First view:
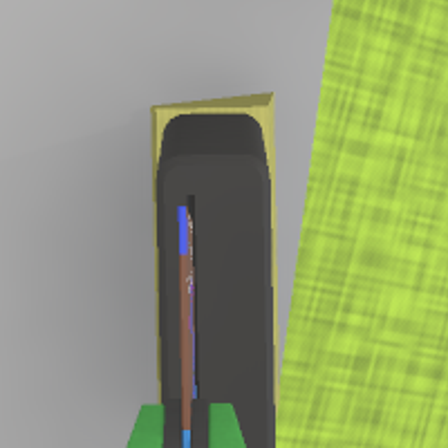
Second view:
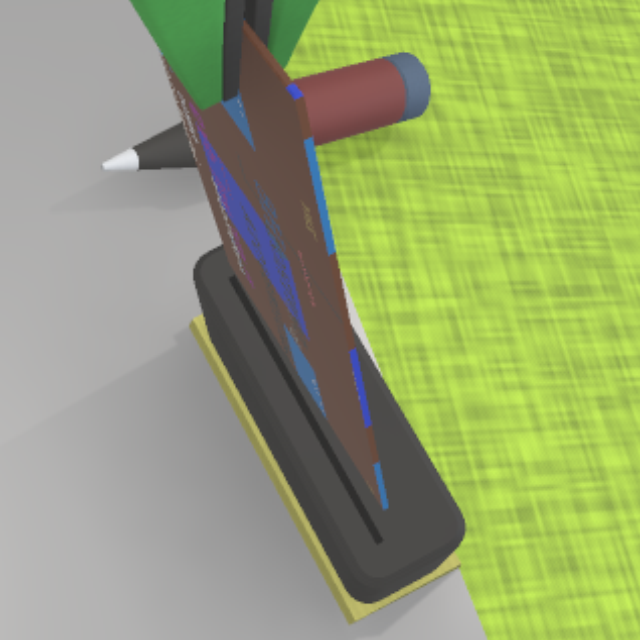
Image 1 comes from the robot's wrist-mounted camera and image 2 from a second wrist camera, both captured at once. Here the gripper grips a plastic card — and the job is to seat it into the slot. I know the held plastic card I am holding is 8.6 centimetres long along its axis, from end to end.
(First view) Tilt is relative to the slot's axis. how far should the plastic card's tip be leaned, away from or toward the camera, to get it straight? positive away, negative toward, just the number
-18.3°

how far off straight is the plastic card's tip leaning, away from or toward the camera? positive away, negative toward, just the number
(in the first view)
+18.3°
